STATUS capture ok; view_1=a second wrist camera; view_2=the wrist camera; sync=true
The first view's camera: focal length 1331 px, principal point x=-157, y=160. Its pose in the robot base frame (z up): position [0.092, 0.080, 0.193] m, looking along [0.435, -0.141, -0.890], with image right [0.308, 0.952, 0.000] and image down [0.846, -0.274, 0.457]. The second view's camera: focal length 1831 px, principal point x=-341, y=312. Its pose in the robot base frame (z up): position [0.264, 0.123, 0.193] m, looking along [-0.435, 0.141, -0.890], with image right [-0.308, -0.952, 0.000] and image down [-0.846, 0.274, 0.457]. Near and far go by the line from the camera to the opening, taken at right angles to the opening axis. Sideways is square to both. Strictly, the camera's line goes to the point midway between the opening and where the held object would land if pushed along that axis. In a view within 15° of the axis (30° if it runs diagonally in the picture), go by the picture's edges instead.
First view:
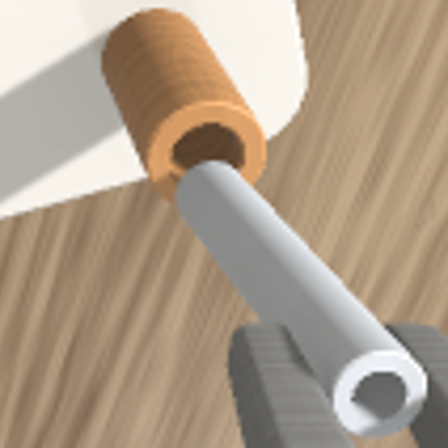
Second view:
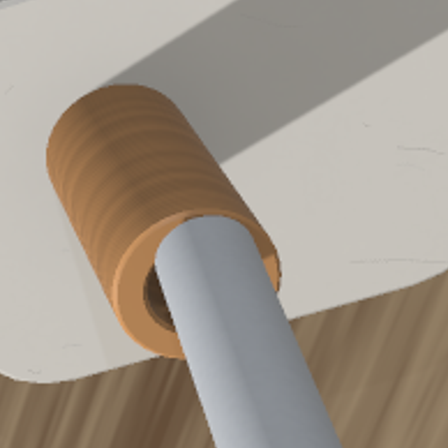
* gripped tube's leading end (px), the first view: x=210, y=194
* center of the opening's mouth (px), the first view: x=206, y=157
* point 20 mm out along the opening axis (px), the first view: x=249, y=239
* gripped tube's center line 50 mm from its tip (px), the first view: x=369, y=384
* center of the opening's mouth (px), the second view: x=197, y=287
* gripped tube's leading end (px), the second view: x=204, y=256
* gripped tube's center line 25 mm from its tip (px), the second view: x=274, y=437
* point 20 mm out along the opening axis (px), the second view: x=262, y=397
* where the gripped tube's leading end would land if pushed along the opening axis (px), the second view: x=198, y=246
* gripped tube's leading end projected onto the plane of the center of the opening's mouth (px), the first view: x=205, y=186
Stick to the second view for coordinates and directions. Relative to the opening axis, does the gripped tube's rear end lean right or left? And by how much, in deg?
left, 6°
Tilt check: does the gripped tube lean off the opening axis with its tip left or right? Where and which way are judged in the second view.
right
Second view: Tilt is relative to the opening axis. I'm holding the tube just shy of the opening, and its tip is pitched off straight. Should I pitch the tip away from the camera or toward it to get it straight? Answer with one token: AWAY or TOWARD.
AWAY
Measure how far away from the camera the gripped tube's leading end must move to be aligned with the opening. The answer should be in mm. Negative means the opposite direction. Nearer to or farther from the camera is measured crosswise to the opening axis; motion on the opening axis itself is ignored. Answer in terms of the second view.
+3.6
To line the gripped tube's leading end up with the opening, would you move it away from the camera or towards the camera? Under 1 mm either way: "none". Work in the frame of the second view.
away
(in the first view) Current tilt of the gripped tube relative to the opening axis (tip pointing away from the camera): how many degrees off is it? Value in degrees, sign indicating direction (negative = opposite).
+7
